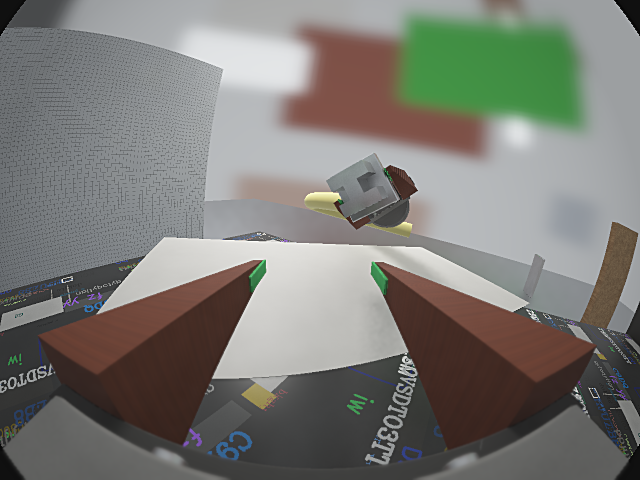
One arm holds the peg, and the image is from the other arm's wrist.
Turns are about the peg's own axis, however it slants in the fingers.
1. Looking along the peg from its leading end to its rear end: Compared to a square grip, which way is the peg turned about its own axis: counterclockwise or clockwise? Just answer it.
Clockwise
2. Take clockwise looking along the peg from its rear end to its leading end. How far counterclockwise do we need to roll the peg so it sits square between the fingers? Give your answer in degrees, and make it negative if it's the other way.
-6.3
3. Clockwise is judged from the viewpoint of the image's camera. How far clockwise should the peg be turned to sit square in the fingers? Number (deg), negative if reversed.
-6.3
